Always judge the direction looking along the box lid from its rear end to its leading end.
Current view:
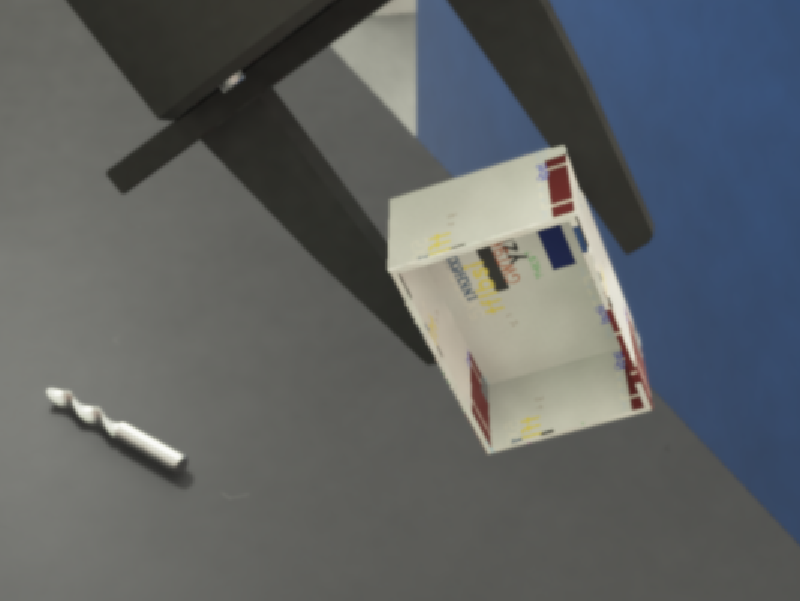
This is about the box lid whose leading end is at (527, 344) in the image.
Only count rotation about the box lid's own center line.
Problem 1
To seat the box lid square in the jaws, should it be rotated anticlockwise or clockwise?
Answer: clockwise

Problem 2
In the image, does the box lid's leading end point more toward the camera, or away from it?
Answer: toward
